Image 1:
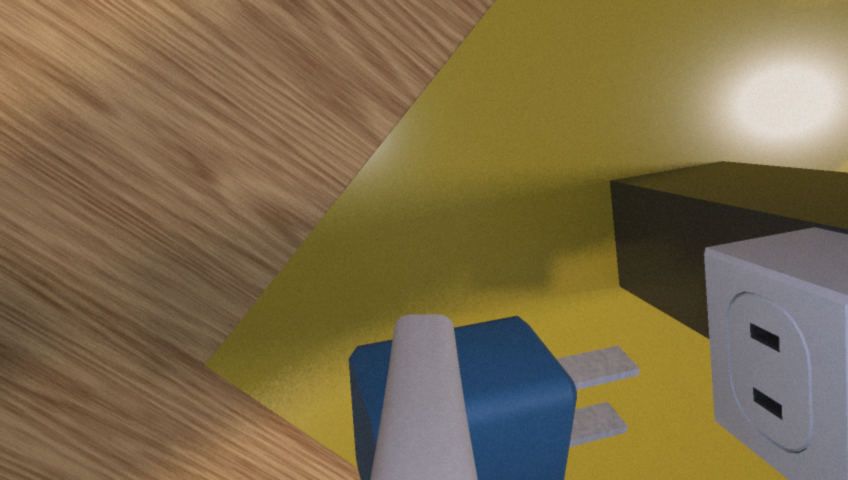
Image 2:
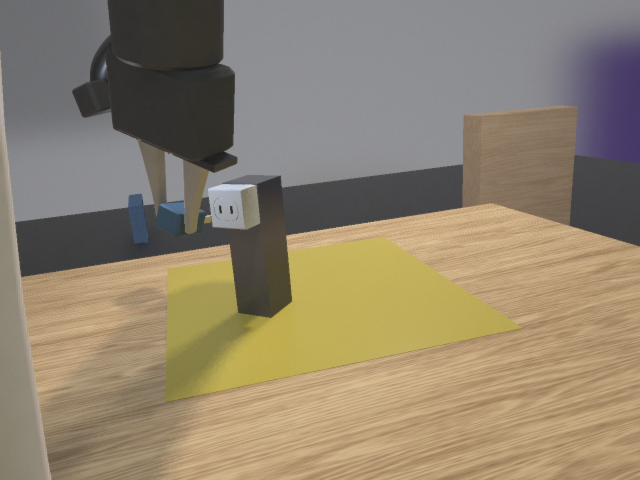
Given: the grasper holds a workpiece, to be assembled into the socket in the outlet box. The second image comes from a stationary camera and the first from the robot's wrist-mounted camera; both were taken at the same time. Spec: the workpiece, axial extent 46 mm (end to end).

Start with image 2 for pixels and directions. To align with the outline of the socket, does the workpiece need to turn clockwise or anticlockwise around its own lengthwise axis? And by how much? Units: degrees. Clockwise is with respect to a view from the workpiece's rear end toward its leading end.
anticlockwise, 18°
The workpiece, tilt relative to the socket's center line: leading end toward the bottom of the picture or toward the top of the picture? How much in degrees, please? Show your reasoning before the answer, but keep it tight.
Leading end at [206, 216]
30 mm back along its center line: [181, 218]
If it were straight, that would be at [183, 225]
The difference has a component of 6.6 px toward the top of the picture
At about 1.2 px/mm, that's 6.6 / 1.2 = 5.5 mm
Its rear end leans asin(5.5 / 30) = 11° that way, so its leading end points toward the bottom of the picture
Answer: down, 11°
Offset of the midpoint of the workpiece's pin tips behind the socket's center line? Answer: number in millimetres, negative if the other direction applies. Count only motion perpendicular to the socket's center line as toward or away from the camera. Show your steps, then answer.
Image 2: leading end at [206, 216], socket at [225, 209]
Image 1: leading end at [623, 388], socket at [765, 370]
Let g be the gap along the axis, d the offset away from image 2's camera, and s the offset downward in image 2
s ≈ -1.0 mm
In image 2 it looks 18.3 mm out along the axis: 0.63 g + 0.77 d = 18.3
In image 1 it looks 22.0 mm out along the axis: 0.86 g - 0.09 d + 0.51 s = 22.0
Solving: g = 26.4 mm, d = 2.2 mm
Answer: 2.2
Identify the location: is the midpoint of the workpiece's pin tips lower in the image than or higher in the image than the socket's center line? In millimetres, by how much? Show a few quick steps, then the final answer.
Leading end at [206, 216], socket at [225, 209]
Gap along the axis ≈ 26.5 mm
Pushed straight in, it lands at [223, 209]
Its miss has a component of 1.1 px toward the top of the picture
Scale that way ≈ 1.08 px/mm
Offset = 1.1 / 1.08 = 1.0 mm
Answer: higher, 1.0 mm
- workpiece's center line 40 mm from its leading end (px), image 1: [401, 441]
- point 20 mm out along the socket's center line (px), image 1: [659, 392]
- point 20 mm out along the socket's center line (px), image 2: [212, 215]
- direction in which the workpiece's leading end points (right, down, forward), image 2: [0.50, -0.11, 0.86]
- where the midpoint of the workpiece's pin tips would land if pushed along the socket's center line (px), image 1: [766, 359]
